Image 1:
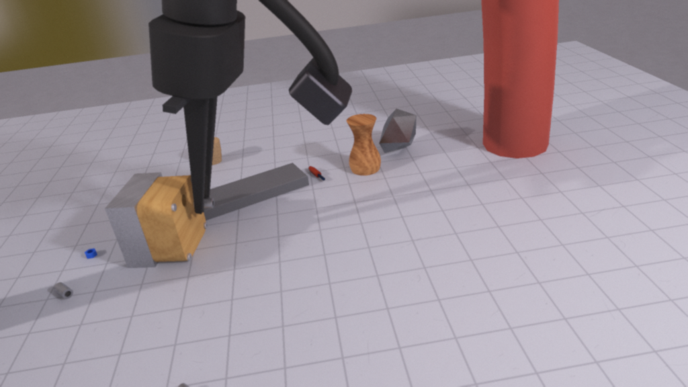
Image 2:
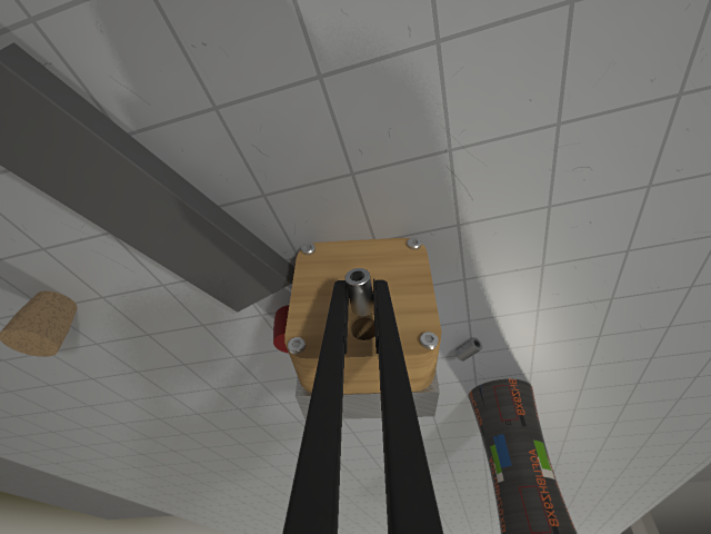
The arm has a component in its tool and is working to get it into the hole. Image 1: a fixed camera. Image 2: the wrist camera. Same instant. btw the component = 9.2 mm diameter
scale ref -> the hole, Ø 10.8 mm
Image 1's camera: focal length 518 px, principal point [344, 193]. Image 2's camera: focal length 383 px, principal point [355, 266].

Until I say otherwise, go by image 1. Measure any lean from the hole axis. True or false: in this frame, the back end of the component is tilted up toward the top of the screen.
False

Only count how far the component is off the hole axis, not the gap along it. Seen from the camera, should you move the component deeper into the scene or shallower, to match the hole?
Shallower

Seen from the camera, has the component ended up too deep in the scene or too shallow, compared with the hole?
Too deep

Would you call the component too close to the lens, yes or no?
No

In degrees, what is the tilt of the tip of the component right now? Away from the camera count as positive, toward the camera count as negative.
-6°

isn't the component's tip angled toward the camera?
yes

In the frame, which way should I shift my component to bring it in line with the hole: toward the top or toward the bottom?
top

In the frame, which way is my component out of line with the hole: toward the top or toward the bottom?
bottom
